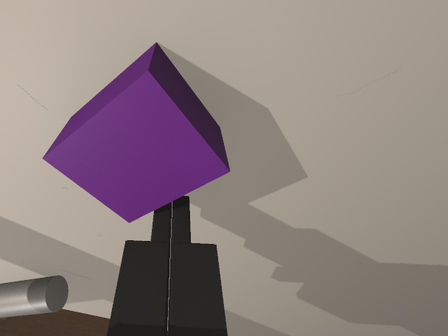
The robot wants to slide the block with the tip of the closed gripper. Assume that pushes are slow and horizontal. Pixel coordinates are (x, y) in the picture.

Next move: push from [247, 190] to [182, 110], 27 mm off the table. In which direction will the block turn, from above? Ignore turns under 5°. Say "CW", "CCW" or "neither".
CCW
